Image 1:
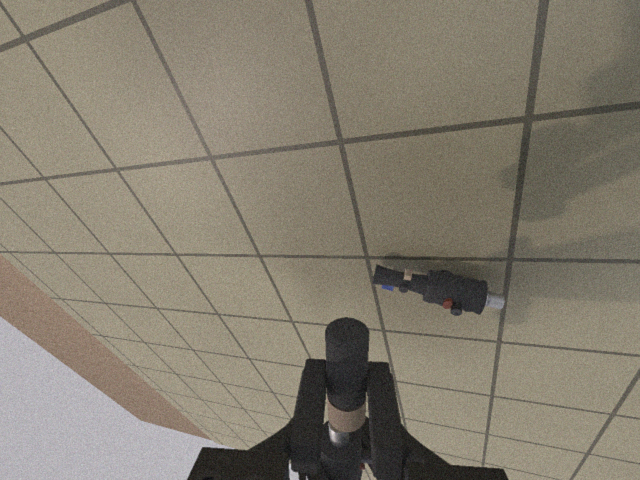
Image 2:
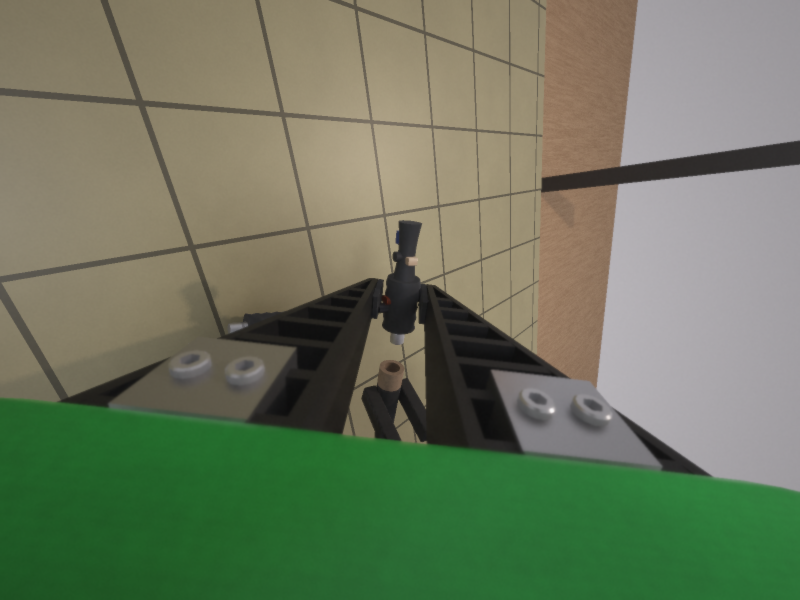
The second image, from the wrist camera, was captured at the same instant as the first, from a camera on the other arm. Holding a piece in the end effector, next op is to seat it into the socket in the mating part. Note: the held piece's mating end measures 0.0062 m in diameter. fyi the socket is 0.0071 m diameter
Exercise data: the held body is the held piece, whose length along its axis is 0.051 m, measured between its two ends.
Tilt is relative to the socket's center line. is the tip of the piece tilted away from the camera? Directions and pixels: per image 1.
no

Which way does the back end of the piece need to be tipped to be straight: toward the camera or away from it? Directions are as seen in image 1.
The back end needs to be tipped toward the camera.

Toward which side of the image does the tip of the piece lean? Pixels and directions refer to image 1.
Left

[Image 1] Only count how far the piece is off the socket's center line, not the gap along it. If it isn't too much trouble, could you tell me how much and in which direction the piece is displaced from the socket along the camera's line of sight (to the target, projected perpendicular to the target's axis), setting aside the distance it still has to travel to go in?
4 mm away from the camera

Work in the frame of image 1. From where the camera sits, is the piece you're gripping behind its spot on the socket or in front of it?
Behind
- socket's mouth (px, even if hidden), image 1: (346, 413)
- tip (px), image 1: (338, 423)
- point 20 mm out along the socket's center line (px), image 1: (346, 454)
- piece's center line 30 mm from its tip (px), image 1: (342, 474)
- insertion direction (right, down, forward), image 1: [-0.04, -0.88, -0.47]
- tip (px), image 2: (396, 341)
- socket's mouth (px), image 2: (392, 367)
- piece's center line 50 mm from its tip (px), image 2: (409, 225)
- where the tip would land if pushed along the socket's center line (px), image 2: (393, 361)
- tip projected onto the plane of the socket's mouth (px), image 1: (338, 401)
